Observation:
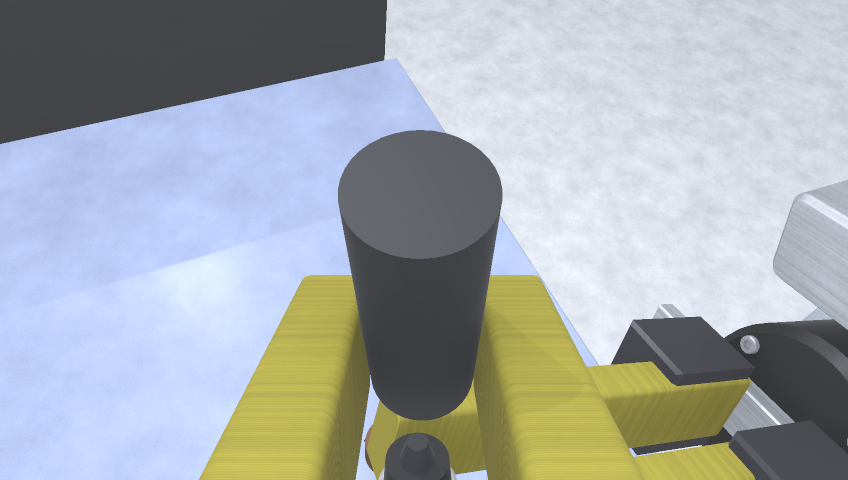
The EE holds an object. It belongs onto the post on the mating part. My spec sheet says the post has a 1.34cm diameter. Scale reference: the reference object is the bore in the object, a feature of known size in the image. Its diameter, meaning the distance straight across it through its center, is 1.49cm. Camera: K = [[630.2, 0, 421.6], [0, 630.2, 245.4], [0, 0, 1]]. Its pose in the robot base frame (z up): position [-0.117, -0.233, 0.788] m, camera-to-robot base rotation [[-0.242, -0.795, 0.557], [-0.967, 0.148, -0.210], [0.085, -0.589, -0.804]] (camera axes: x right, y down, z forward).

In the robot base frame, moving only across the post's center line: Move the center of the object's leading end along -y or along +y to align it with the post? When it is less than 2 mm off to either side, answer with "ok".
ok

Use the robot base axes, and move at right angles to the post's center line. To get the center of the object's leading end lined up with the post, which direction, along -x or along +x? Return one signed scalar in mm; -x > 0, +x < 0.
1

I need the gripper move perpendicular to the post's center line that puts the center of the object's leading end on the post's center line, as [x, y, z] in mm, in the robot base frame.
[-1.1, 1.2, 0.4]

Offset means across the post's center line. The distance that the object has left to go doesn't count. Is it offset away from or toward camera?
Away

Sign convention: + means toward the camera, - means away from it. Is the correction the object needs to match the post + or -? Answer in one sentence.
The correction is +.

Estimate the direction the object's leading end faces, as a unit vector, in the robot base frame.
[0.02, -0.10, -1.00]

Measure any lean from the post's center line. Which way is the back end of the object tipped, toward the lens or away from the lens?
Toward the lens

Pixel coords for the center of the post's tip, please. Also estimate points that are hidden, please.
[417, 441]

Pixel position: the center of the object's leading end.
[422, 370]

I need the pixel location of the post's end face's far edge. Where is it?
[417, 432]

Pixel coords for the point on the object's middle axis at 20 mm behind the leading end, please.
[421, 315]

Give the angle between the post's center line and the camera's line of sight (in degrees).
38

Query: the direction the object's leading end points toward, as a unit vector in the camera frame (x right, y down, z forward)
[0.00, 0.56, 0.83]

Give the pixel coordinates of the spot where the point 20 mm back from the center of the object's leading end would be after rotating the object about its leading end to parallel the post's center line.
[422, 277]

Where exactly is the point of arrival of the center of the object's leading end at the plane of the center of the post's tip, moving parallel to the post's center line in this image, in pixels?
[422, 434]

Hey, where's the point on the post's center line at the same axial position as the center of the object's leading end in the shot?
[416, 377]
